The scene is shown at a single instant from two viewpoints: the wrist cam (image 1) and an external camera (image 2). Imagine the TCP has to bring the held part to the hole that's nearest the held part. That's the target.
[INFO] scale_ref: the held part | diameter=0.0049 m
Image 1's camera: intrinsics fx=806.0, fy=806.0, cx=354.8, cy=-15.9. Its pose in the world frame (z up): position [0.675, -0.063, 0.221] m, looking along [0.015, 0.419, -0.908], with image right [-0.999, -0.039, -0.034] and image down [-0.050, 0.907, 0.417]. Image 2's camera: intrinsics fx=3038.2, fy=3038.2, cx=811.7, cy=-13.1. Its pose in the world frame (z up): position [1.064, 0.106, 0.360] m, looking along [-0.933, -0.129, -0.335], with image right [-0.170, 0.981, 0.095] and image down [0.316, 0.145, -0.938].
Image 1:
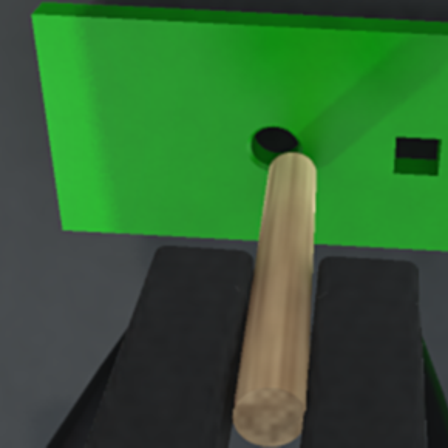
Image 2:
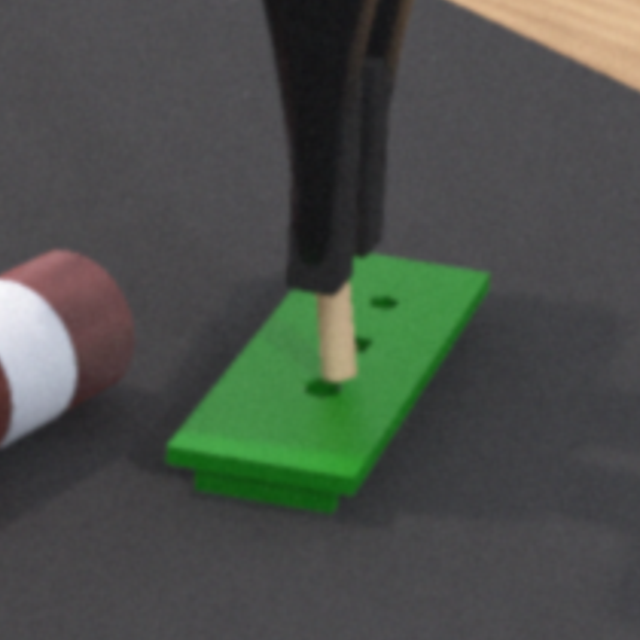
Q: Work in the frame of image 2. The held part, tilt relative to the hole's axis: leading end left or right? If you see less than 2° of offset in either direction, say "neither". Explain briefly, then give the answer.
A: Leading end at (339, 373)
10 mm back along its center line: (334, 309)
If it were straight, that would be at (342, 311)
The difference has a component of 8.1 px left
At about 7.02 px/mm, that's 8.1 / 7.02 = 1.2 mm
Its back end leans asin(1.2 / 10) = 7° that way, so its leading end points right
=> Right

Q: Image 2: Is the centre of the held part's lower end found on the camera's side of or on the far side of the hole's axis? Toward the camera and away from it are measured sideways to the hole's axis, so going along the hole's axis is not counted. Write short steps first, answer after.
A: Image 2: leading end at (339, 373), hole at (322, 387)
Image 1: leading end at (292, 174), hole at (274, 149)
Let g be the gap along the axis, d the offset away from image 2's camera, and s the offset to the right in image 2
s ≈ 2.4 mm
In image 2 it looks 2.0 mm out along the axis: 0.89 g + 0.46 d = 2.0
In image 1 it looks 2.3 mm across the axis (right is positive): 0.89 d + 0.45 s = 2.3
Solving: g = 1.5 mm, d = 1.4 mm
=> Far side

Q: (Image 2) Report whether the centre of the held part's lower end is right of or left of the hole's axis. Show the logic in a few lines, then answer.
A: Leading end at (339, 373), hole at (322, 387)
Gap along the axis ≈ 1.5 mm
Pushed straight in, it lands at (338, 383)
Its miss has a component of 16.7 px right
Scale that way ≈ 6.98 px/mm
Offset = 16.7 / 6.98 = 2.4 mm
=> Right

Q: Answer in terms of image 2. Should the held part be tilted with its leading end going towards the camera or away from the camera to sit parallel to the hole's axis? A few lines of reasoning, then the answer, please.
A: If it were straight, the held part would be seen about 63° from end-on
It's seen about 68° from end-on
Its back end leans 68 - 63 = 5° away from the camera, so its leading end points towards the camera
=> Away
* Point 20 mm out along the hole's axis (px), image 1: (243, 296)
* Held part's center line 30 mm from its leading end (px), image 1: (271, 402)
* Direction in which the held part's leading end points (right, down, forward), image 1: [-0.03, -0.29, 0.96]
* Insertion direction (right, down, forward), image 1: [0.03, -0.42, 0.91]
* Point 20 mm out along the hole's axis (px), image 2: (327, 262)
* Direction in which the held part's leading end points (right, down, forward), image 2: [0.03, 0.96, 0.26]
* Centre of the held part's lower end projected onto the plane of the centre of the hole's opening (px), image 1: (294, 164)

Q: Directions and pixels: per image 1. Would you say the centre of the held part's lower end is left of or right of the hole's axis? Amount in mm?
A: Right, 2.3 mm

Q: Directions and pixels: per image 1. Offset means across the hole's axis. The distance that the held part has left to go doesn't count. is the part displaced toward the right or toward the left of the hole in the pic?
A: toward the right
